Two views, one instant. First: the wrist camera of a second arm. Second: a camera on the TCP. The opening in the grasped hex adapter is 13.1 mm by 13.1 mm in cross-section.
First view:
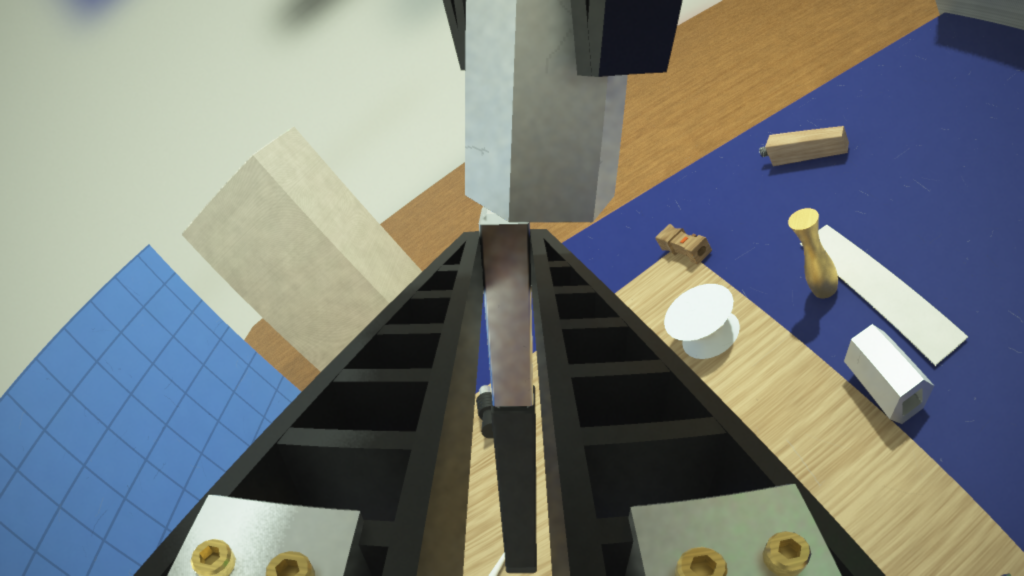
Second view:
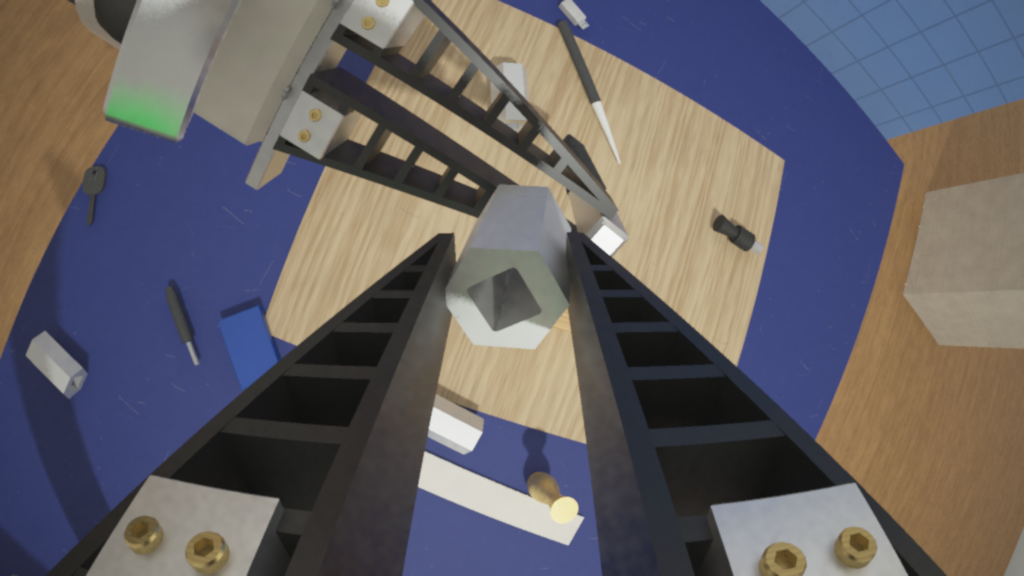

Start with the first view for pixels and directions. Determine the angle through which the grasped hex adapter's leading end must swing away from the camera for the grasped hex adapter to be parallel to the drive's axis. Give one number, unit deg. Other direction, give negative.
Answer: -2

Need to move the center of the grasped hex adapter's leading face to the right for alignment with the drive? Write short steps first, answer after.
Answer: Leading end at (541, 196), drive at (504, 207)
Gap along the axis ≈ 12.7 mm
Pushed straight on, it lands at (542, 255)
Its miss has a component of 35.5 px to the right
Scale that way ≈ 4.35 px/mm
Offset = 35.5 / 4.35 = 8.2 mm
Final answer: No

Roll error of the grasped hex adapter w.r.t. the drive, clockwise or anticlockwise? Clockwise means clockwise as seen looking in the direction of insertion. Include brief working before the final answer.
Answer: Across its leading end, its midline runs from (483, 184) to (604, 209)
Matched to the drive, that would run from (475, 193) to (606, 199)
So it's rolled about 24° clockwise
Final answer: Clockwise

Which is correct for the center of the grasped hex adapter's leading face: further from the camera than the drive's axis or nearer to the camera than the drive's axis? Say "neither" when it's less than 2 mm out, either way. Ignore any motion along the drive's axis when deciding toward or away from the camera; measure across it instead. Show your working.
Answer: The first view: leading end at (541, 196), drive at (504, 207)
The second view: leading end at (522, 224), drive at (605, 242)
Let g be the gap along the axis, d the offset away from the first view's camera, and s the offset to the right in the first view
s ≈ 8.2 mm
In the first view it looks 1.9 mm out along the axis: 0.94 g + 0.35 d - 0.01 s = 1.9
In the second view it looks -13.6 mm out along the axis: 0.39 g + 0.78 d + 0.48 s = -13.6
Solving: g = 12.9 mm, d = -28.9 mm
Final answer: Nearer

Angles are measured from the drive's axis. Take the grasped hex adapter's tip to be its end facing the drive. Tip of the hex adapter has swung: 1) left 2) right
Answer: 1

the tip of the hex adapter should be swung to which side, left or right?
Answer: right

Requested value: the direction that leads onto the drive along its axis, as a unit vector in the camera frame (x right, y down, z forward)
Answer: [0.04, 0.87, 0.49]

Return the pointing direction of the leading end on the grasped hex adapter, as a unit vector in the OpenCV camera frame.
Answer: [-0.03, 0.85, 0.52]

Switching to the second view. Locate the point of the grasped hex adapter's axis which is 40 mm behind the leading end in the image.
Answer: (507, 286)

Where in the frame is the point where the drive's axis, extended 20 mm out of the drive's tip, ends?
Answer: (614, 266)

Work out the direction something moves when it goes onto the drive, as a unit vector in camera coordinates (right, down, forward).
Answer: [0.04, -0.45, 0.89]

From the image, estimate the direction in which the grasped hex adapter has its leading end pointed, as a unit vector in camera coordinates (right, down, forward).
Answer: [0.11, -0.48, 0.87]

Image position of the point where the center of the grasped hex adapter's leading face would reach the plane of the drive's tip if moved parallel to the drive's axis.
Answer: (523, 211)

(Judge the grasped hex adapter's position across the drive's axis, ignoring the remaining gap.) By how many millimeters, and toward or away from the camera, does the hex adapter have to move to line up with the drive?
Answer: 15.7 mm away from the camera.

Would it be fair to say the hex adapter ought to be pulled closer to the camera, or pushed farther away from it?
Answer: pushed
